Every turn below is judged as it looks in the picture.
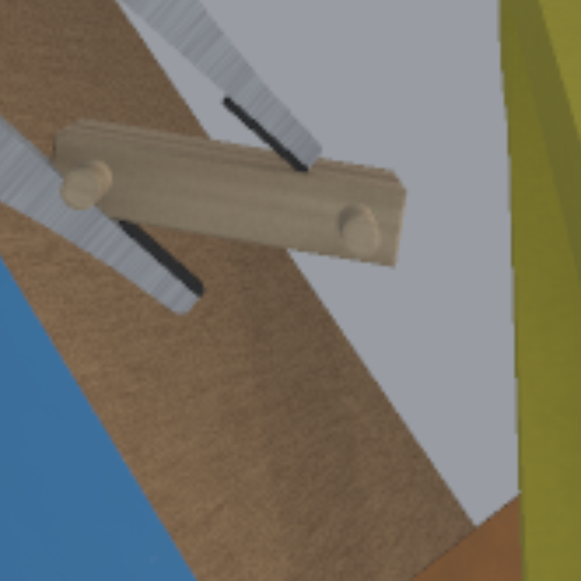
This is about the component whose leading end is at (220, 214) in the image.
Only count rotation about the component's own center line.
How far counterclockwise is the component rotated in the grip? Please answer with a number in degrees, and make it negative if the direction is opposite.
32
